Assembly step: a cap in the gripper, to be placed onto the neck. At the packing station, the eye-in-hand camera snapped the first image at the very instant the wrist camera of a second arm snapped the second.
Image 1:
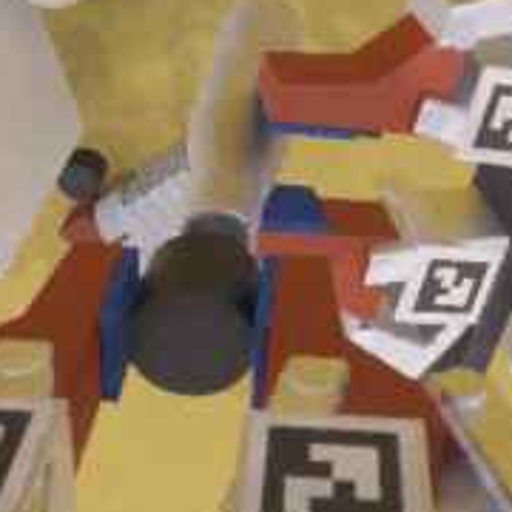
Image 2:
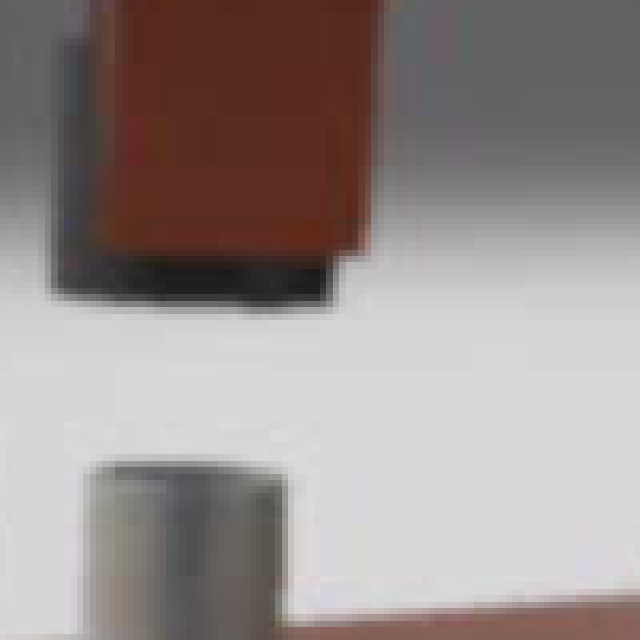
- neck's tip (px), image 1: (215, 242)
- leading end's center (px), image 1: (204, 280)
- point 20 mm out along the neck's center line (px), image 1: (196, 332)
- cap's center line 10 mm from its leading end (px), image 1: (194, 328)
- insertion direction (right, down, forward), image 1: [0.02, -0.46, 0.89]
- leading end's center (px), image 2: (193, 301)
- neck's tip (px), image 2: (187, 473)
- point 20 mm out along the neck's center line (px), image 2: (195, 104)
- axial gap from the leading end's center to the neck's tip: 9 mm
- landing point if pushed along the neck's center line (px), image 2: (190, 472)
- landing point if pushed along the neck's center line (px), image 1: (213, 241)
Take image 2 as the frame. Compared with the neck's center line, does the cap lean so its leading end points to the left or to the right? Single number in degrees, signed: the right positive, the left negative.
0.0
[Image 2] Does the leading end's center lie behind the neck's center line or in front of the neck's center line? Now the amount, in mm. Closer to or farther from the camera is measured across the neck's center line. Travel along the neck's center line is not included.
0 mm
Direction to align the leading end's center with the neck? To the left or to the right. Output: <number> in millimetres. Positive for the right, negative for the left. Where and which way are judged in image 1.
0
